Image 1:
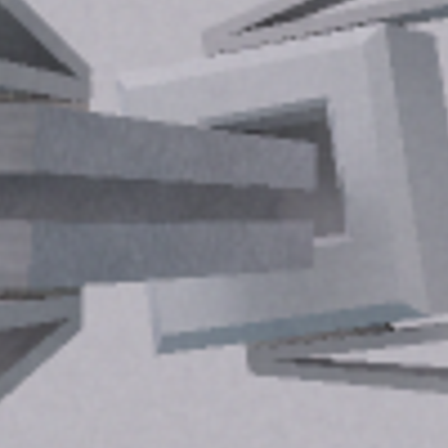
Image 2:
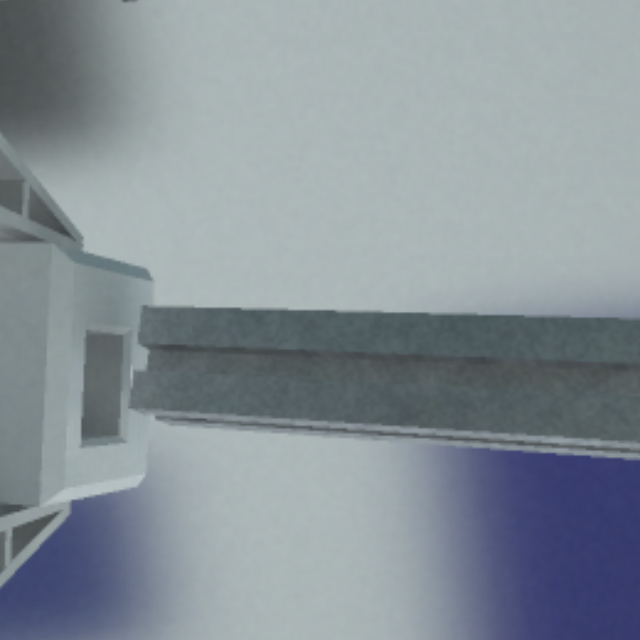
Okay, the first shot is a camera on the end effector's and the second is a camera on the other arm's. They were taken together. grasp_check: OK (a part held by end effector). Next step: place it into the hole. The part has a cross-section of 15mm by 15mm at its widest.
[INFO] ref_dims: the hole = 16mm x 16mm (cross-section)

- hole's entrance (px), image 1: (273, 179)
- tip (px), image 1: (254, 204)
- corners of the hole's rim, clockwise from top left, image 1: (205, 126), (324, 105), (343, 233), (223, 252)
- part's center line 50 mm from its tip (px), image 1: (110, 199)
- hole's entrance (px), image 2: (107, 385)
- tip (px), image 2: (156, 367)
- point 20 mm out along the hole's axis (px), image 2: (235, 391)
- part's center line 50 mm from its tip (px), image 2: (503, 384)
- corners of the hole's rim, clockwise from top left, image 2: (88, 329), (129, 334), (125, 436), (83, 440)
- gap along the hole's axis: 7.6 mm
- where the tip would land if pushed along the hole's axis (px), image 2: (109, 365)
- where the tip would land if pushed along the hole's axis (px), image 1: (275, 203)
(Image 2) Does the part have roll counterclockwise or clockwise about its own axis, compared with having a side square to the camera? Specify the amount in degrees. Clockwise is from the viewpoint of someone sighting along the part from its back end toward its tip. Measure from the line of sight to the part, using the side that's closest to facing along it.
clockwise, 10.6°
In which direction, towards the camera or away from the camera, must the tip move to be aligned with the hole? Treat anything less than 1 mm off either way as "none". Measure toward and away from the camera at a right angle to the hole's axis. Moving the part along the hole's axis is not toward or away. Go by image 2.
none
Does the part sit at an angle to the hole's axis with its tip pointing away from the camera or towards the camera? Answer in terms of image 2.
away
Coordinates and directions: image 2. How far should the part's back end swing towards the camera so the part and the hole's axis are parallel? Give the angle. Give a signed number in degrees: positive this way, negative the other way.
-4.1
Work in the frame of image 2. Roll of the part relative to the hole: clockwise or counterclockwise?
clockwise
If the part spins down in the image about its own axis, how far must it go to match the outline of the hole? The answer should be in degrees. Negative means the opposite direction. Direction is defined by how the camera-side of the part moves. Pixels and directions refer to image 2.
+10.6
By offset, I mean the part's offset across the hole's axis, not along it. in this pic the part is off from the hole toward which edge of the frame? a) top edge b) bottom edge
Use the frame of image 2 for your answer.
a
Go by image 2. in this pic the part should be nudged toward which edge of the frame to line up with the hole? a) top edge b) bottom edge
b
